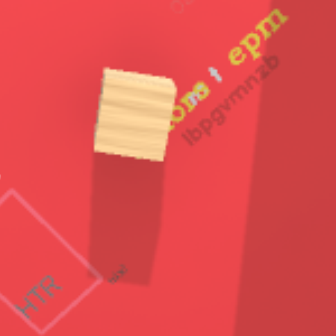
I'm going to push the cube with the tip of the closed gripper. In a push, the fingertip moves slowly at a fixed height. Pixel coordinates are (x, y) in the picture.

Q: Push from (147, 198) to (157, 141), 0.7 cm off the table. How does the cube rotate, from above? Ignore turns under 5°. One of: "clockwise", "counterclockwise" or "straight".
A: counterclockwise
